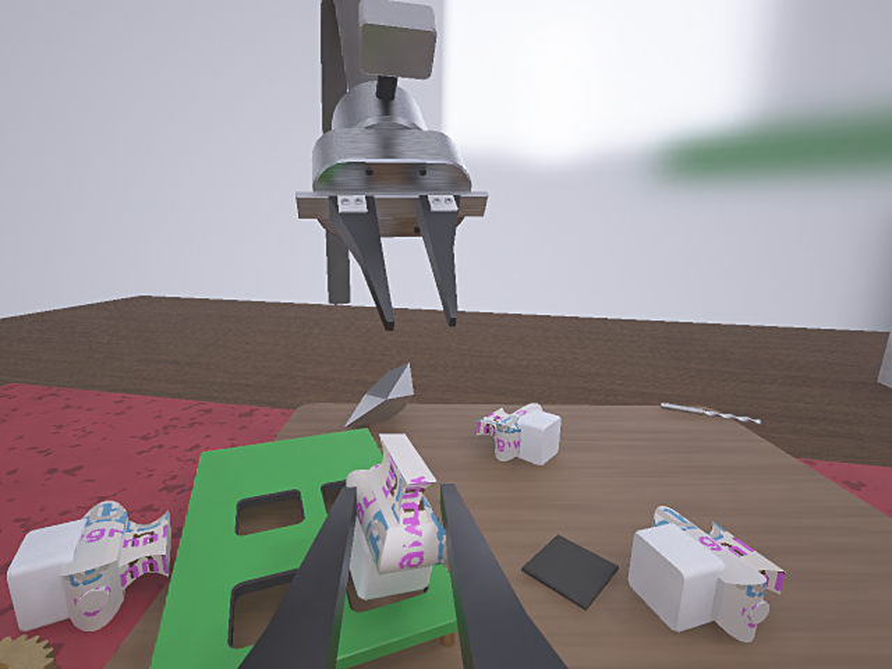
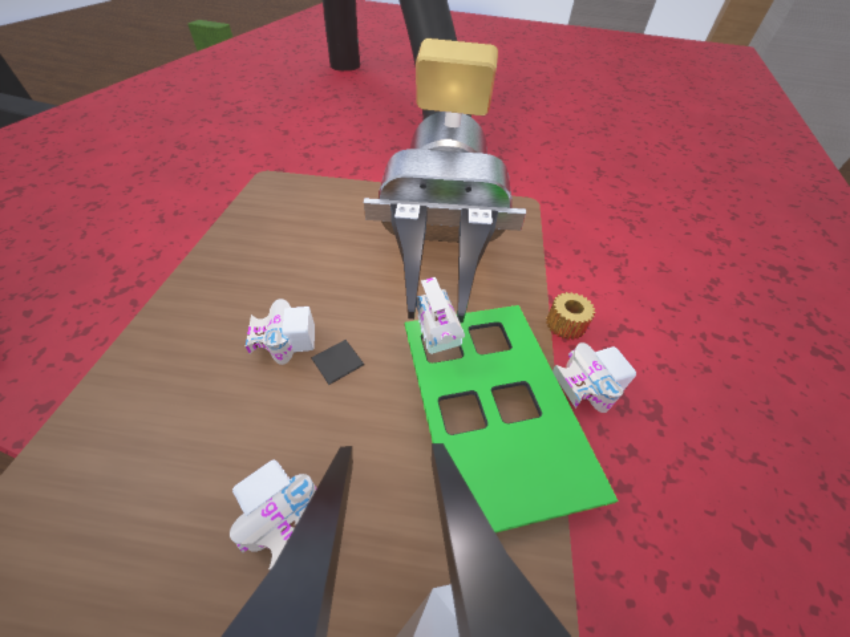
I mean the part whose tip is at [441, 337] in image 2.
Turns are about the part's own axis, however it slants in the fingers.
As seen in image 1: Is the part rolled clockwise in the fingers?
No
